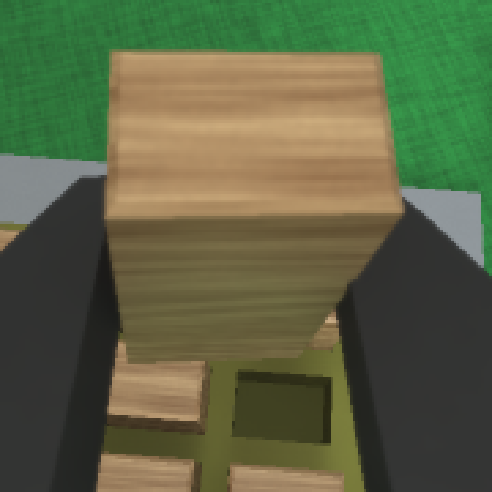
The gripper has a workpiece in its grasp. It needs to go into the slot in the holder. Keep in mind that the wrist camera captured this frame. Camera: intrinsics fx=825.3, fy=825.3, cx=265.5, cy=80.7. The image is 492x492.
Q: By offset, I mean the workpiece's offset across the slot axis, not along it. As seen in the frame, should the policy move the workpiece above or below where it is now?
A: Below
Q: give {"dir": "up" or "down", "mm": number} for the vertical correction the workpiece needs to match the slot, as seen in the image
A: {"dir": "down", "mm": 4.0}
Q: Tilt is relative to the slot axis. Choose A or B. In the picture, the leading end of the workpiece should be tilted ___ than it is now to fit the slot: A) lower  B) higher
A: B
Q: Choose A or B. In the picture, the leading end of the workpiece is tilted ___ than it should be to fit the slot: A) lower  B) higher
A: A
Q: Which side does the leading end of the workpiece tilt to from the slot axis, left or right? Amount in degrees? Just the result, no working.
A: left, 4°
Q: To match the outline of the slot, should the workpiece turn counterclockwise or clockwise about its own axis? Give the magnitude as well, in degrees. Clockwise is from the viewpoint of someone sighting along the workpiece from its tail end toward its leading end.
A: clockwise, 7°
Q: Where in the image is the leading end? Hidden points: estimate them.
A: (212, 307)
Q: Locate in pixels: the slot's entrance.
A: (282, 406)
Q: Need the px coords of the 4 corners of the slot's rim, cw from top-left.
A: (237, 369), (332, 377), (330, 444), (231, 436)
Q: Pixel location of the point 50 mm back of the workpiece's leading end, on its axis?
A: (250, 138)
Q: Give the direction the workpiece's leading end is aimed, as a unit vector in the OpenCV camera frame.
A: [-0.11, 0.49, 0.86]
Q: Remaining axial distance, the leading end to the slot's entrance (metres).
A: Hard to tell from nearly end-on: probably 0.0710 to 0.0920 m. A look from the side would help.
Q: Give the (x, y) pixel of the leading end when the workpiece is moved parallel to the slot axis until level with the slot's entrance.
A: (221, 387)
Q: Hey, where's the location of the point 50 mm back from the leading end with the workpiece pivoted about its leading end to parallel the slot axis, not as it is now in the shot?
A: (196, 170)
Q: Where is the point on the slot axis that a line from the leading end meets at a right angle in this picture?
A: (320, 340)
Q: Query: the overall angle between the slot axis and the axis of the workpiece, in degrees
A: 5°
